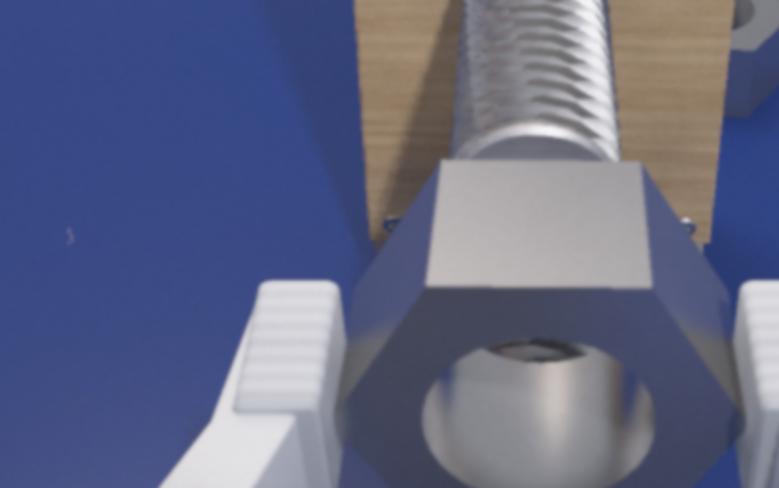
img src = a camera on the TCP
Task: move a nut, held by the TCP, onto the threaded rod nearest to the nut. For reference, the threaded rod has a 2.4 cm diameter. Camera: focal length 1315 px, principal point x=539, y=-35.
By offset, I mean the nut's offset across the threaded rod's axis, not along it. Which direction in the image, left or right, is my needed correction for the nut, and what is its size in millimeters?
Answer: Left, 0.7 mm
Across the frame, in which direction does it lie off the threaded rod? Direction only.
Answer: right
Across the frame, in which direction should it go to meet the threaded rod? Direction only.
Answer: left
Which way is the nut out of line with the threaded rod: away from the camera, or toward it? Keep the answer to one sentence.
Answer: It is out of line toward the camera.
